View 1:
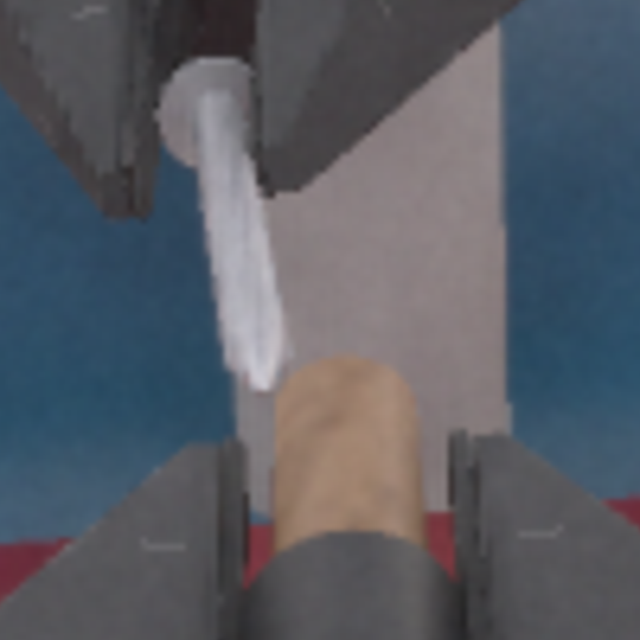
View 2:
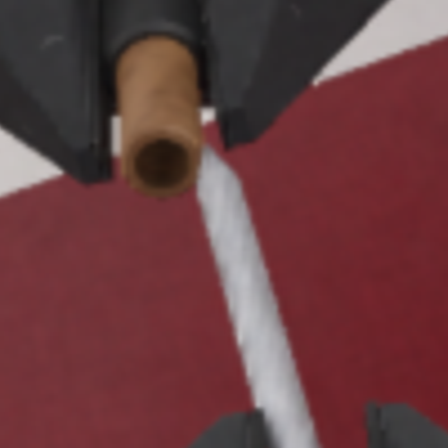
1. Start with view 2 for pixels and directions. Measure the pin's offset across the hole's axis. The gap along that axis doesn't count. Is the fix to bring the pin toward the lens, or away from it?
Away from the lens, 2 mm.

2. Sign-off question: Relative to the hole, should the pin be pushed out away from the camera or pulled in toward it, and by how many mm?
Out away from the camera, 2 mm

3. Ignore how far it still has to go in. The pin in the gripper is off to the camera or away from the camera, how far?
To the camera, 2 mm.

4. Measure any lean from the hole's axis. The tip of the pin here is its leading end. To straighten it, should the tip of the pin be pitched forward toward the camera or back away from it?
The tip should be pitched back away from the camera.

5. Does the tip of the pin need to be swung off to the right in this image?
Yes.

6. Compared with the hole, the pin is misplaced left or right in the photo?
Right

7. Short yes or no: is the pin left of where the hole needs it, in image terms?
No

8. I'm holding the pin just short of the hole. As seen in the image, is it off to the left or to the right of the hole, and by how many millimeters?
To the right, 4 mm
